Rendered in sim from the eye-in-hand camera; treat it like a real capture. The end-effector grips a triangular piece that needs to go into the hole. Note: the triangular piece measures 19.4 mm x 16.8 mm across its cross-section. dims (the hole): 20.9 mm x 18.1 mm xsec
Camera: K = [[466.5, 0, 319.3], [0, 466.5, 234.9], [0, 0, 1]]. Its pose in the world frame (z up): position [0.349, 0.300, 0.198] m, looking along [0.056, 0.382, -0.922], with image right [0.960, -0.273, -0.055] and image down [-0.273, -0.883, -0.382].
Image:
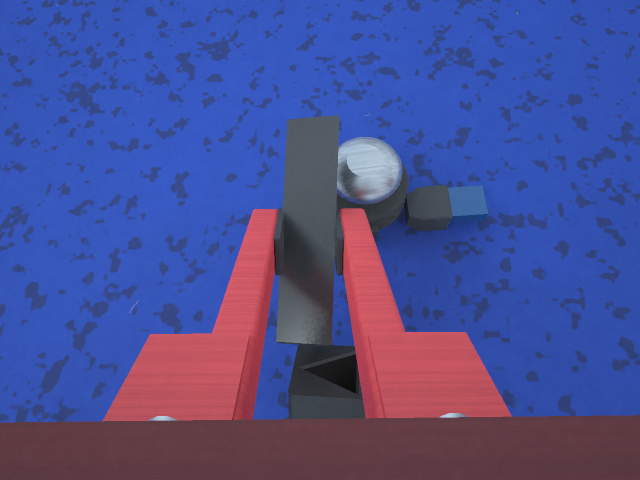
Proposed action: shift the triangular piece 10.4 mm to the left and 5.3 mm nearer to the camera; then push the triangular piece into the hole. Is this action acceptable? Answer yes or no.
No. That move goes the wrong way. Tilt the triangular piece's rear end 31° nearer to the camera, pivoting on its tip. Turn it 18° clockwise, as seen from its rear end. Shift the triangular piece 10.4 mm to the right and 5.3 mm nearer to the camera. Then slide it straight in.
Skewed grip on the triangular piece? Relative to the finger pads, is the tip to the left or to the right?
left
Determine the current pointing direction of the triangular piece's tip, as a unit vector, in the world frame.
[-0.32, -0.92, -0.24]
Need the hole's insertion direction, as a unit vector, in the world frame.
[-0.24, -0.67, -0.70]
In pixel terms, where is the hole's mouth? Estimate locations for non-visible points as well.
[338, 369]
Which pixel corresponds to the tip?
[308, 343]
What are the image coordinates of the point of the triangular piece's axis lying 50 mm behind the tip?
[314, 201]
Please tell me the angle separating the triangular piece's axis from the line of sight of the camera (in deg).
85°
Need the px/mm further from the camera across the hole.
1.9
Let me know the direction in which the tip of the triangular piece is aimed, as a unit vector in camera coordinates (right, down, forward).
[-0.04, 0.99, -0.15]
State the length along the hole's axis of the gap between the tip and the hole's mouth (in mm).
6.4 mm
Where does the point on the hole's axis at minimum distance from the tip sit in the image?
[339, 353]
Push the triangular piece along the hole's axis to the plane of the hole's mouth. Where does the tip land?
[308, 359]
